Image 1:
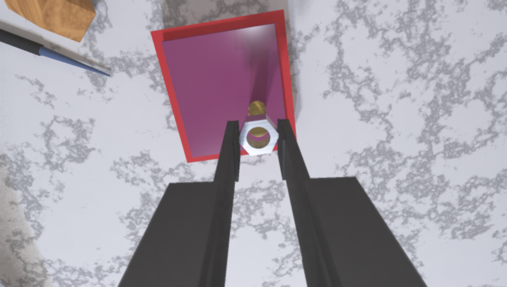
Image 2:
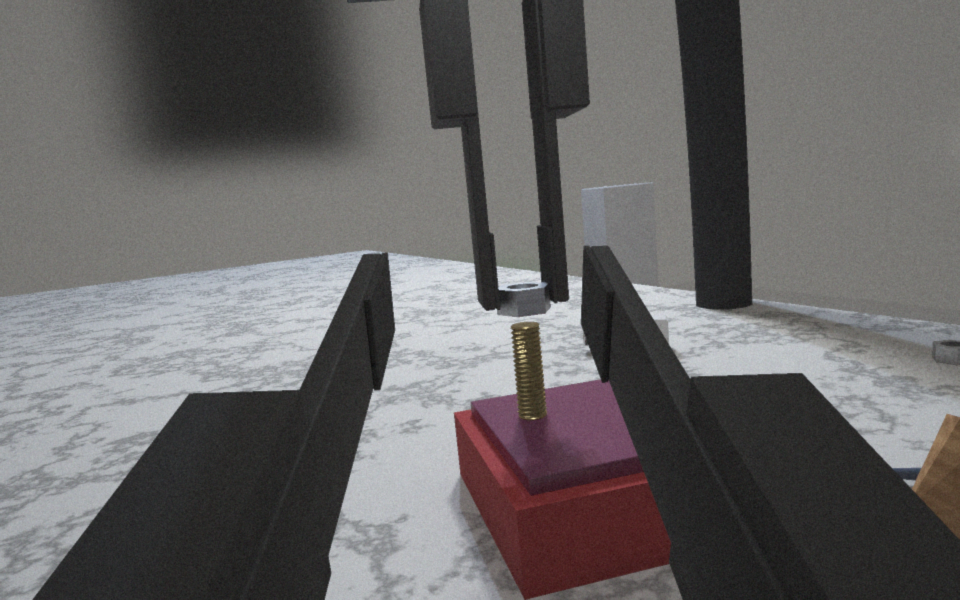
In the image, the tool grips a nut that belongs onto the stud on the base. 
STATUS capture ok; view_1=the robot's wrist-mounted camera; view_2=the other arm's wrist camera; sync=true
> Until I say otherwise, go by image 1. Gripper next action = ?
It's lined up and straight, so guide it straight on.
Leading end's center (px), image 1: (258, 130)
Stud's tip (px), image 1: (258, 127)
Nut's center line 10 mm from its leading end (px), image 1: (258, 137)
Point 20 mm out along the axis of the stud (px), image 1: (259, 141)
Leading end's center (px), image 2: (524, 311)
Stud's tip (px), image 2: (524, 324)
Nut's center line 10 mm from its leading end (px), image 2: (522, 286)
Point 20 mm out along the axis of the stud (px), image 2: (520, 274)
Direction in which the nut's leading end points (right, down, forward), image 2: [0.09, 0.98, 0.16]
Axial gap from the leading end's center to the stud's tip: 5.2 mm
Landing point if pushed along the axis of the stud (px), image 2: (525, 324)
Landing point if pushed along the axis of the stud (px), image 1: (257, 127)
